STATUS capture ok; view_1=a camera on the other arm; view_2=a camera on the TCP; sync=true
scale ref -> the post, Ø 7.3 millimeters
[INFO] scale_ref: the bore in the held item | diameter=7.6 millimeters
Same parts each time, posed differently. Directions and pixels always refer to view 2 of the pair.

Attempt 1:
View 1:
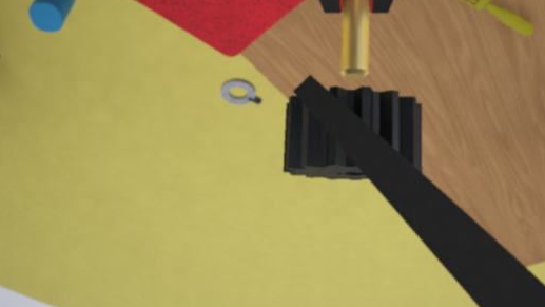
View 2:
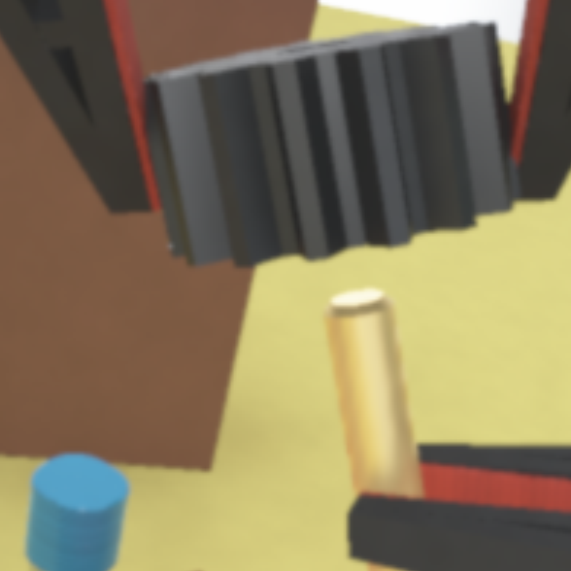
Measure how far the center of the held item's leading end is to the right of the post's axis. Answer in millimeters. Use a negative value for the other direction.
0

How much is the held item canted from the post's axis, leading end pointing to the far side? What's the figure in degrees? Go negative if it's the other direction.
0

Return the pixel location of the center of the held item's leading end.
(345, 220)

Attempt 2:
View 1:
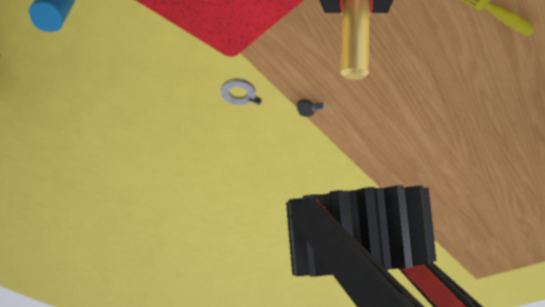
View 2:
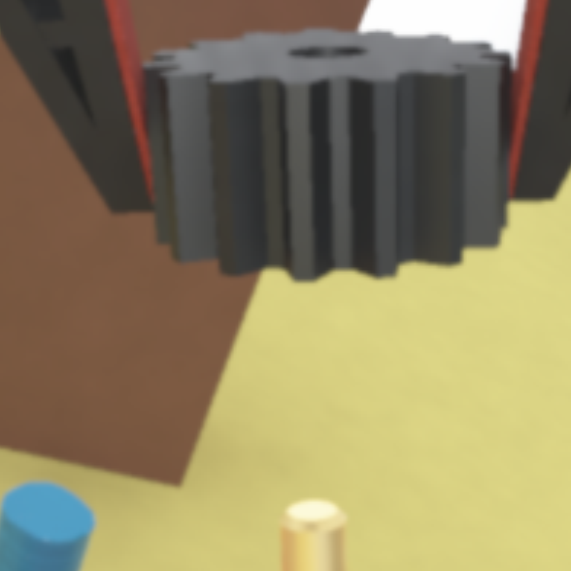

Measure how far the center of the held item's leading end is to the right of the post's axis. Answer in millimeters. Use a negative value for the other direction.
3

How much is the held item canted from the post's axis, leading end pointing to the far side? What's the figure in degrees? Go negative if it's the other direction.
7

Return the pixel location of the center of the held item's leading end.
(331, 225)

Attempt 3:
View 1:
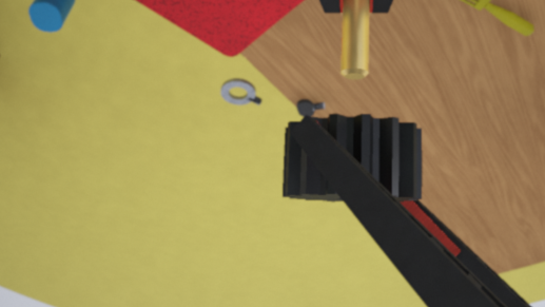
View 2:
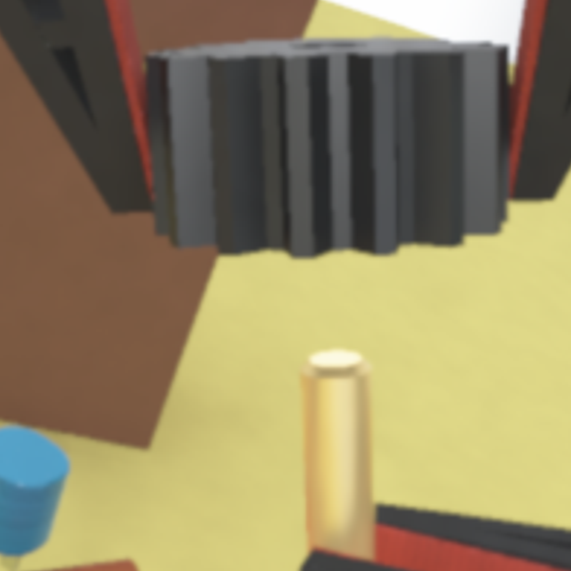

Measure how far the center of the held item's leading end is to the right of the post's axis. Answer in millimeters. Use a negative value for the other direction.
0

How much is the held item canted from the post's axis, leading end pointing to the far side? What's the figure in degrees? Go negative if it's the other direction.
0

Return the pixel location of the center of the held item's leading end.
(331, 221)
